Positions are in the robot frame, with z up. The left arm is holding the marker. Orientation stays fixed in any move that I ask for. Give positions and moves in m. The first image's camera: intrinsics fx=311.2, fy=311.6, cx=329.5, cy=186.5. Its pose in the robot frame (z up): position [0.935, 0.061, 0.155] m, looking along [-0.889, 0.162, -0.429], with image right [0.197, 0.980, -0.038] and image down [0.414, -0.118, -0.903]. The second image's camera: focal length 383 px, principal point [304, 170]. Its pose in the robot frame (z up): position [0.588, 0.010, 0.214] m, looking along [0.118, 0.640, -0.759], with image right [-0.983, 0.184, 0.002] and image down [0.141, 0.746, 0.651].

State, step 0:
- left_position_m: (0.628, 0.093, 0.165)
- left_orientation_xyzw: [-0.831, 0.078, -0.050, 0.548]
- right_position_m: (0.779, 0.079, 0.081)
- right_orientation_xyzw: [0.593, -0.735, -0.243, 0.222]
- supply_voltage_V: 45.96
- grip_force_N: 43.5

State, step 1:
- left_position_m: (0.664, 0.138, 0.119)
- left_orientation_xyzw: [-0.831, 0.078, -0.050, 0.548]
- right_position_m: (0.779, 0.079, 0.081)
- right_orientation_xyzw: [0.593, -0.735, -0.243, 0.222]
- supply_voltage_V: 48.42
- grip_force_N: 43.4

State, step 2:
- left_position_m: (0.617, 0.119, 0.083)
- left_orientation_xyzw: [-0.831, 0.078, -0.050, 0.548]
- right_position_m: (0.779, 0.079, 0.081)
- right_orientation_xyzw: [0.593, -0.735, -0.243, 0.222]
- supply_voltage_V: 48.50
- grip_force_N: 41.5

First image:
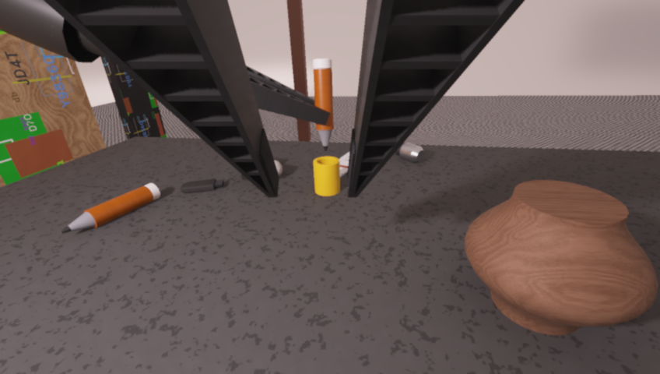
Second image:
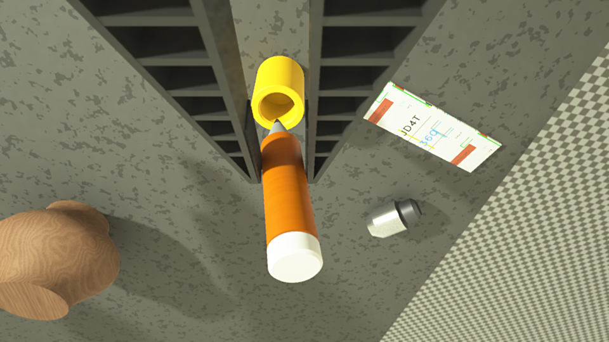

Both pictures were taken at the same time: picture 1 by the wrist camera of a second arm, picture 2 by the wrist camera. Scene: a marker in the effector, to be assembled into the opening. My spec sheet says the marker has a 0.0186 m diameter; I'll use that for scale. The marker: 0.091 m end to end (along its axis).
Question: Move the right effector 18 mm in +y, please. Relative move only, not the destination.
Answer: (0.000, 0.018, 0.000)
